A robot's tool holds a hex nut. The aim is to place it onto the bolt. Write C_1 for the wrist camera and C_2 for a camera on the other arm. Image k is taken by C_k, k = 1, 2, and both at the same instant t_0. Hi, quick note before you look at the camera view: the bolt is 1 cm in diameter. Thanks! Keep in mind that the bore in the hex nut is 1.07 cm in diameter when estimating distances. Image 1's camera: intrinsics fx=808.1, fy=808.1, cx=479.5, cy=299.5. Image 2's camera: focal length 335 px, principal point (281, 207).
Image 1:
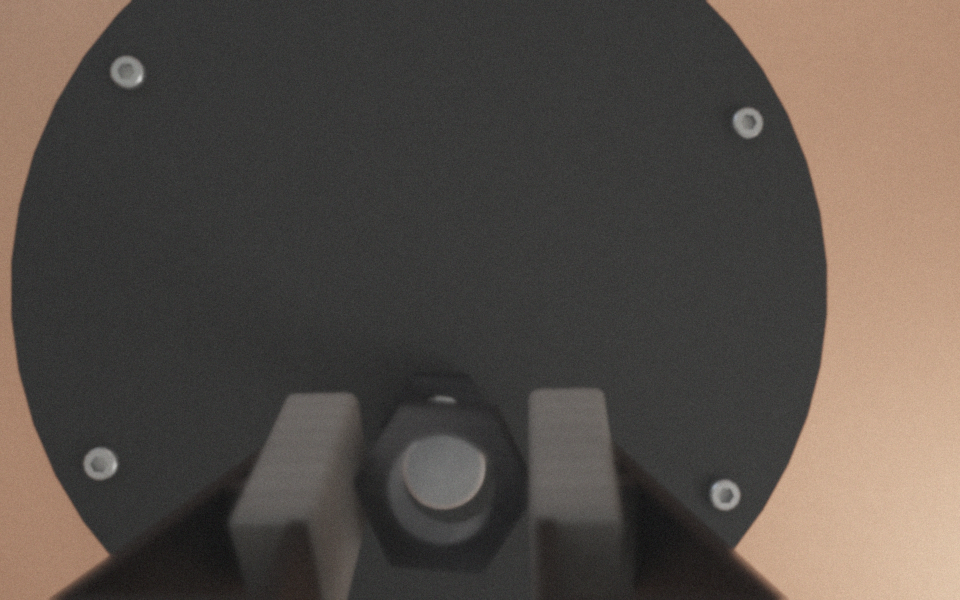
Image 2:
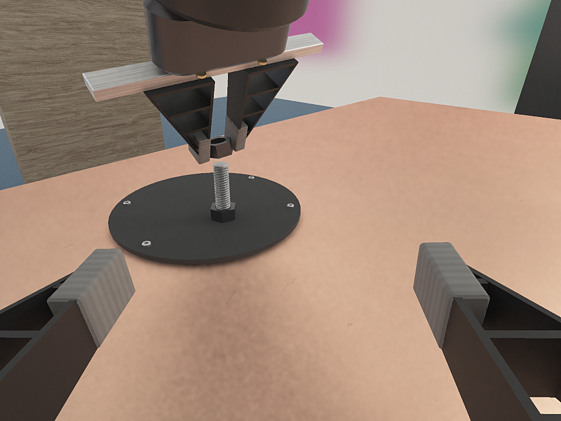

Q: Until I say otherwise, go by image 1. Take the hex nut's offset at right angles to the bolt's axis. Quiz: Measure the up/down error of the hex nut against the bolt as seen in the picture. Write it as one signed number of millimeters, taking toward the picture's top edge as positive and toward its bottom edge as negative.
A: +1 mm
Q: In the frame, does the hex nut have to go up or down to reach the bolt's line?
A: It has to go down in the frame.
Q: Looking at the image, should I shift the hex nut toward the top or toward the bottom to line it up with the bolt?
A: Shift it toward the bottom of the image.
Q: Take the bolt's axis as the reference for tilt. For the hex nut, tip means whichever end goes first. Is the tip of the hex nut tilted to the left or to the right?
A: The tip is tilted to the right.
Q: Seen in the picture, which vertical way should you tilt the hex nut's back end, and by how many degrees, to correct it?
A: Down, 2°
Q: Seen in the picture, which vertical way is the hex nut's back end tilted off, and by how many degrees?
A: Up, 2°
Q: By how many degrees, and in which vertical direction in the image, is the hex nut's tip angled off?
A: 2° down
